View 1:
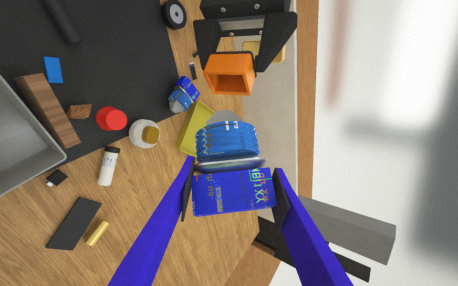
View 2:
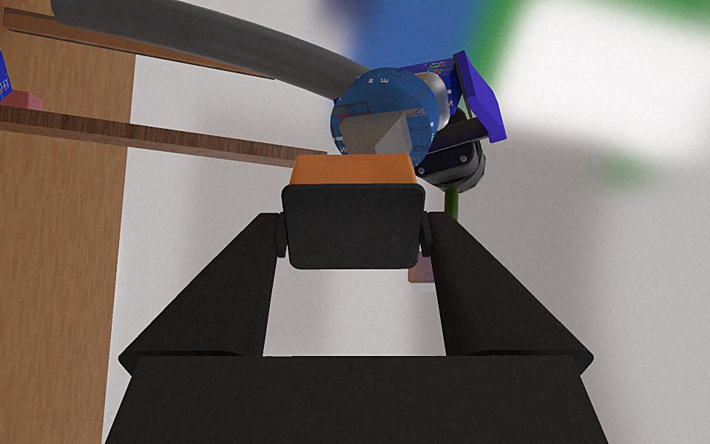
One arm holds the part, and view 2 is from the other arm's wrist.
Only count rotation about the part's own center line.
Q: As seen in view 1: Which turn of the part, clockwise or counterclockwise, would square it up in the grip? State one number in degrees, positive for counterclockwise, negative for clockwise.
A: -7
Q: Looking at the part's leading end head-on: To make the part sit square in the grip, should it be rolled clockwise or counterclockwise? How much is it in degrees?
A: Counterclockwise, 7°
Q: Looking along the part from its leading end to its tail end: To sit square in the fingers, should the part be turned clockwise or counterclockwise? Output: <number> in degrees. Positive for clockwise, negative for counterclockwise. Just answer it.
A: -7
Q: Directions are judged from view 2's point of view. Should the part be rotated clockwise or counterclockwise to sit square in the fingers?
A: Counterclockwise
